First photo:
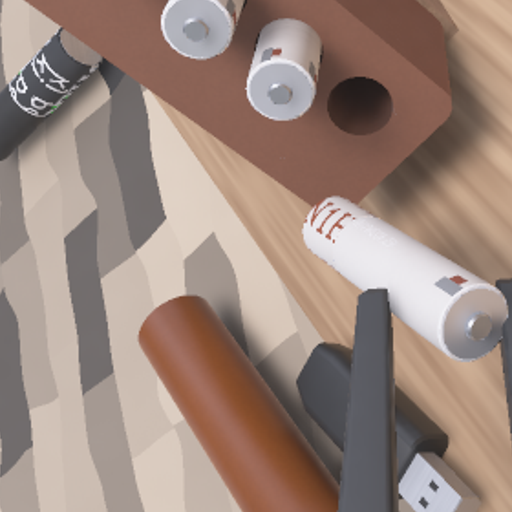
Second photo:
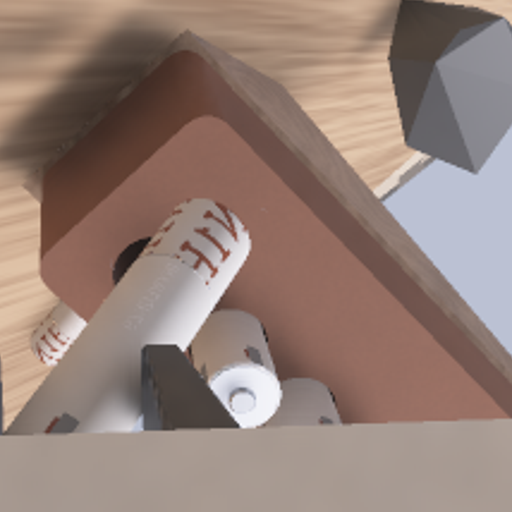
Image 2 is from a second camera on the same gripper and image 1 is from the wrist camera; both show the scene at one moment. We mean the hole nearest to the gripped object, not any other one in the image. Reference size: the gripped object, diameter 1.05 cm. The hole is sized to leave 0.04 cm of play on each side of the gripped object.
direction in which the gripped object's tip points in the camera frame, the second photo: [0.47, -0.61, 0.64]
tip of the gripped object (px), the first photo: (331, 226)
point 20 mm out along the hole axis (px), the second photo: (164, 343)

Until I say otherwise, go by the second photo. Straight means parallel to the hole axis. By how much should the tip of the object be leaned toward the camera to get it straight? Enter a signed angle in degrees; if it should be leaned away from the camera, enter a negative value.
-8°
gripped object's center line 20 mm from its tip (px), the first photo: (387, 264)
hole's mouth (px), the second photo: (153, 274)
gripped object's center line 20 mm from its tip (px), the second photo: (139, 332)
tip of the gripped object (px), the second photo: (210, 233)
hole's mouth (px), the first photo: (360, 106)

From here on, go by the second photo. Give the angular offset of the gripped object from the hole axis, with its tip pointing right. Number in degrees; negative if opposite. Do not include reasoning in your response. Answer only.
31

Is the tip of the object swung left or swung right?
It's swung right.
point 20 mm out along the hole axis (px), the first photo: (357, 167)
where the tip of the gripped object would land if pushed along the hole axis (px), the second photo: (196, 184)

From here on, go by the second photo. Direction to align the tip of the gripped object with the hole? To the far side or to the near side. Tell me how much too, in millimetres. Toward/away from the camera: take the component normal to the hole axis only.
11.7 mm to the far side

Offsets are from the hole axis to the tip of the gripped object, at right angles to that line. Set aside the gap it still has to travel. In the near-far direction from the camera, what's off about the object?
It's too near the camera.
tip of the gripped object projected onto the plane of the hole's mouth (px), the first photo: (336, 173)

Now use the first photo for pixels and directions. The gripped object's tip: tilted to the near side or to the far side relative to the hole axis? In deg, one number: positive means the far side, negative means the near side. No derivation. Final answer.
19

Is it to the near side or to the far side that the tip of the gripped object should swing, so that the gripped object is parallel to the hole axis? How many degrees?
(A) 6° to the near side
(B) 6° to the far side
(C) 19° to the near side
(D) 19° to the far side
C

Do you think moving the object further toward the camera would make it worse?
No

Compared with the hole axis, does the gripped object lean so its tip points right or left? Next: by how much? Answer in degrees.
26° left
